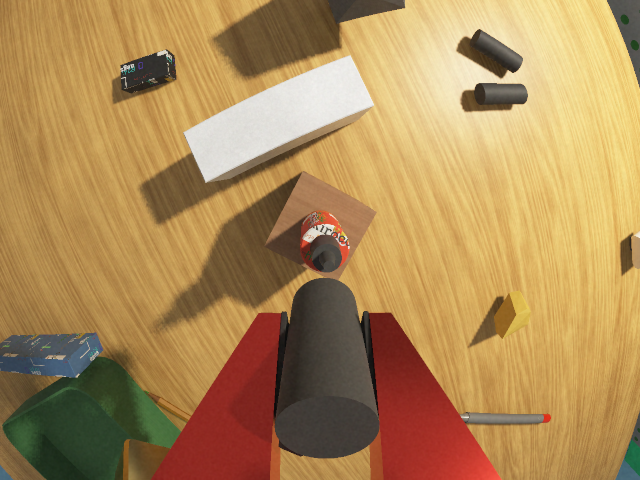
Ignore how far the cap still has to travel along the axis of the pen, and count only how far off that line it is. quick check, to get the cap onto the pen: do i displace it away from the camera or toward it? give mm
toward the camera, 3 mm
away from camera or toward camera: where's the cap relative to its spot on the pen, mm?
away from camera, 3 mm
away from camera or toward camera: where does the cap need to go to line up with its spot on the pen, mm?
toward camera, 3 mm
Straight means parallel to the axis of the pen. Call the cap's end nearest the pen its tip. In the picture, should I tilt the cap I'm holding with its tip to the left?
Yes
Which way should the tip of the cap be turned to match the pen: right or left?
Left
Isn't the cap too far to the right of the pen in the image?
No
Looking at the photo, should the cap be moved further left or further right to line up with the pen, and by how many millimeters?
Further right, 3 mm
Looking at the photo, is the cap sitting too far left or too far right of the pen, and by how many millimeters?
Too far left, 3 mm
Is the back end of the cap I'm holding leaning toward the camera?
No.
